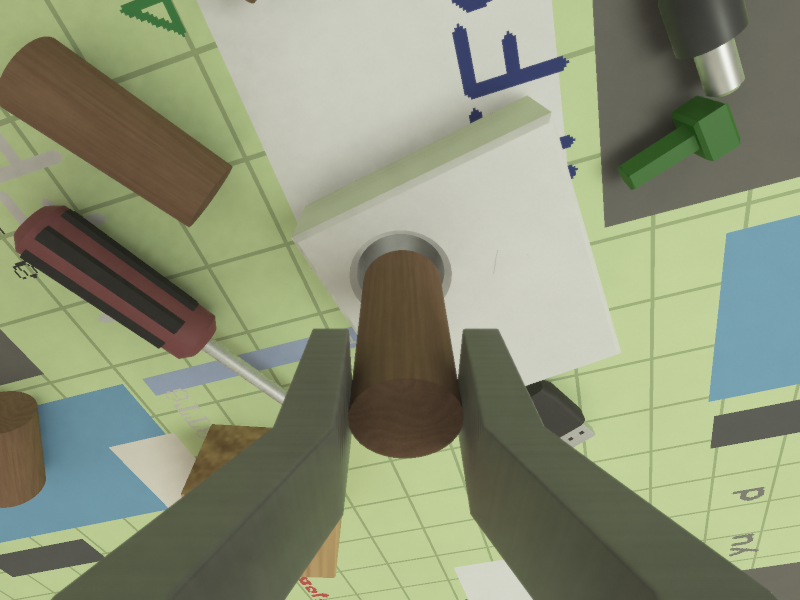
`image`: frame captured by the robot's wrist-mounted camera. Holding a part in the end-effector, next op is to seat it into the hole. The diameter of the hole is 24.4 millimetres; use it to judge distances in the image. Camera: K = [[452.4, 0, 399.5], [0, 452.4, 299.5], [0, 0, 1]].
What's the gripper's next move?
It's lined up and straight, so guide it straight in.
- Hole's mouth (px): (400, 277)
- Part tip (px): (402, 285)
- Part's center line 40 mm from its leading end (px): (405, 391)
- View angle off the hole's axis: 30.2 deg
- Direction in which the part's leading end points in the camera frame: [-0.01, -0.55, 0.84]
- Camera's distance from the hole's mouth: 12.5 cm
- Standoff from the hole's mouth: 3.9 mm
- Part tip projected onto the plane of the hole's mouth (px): (401, 277)
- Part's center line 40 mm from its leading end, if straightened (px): (404, 391)
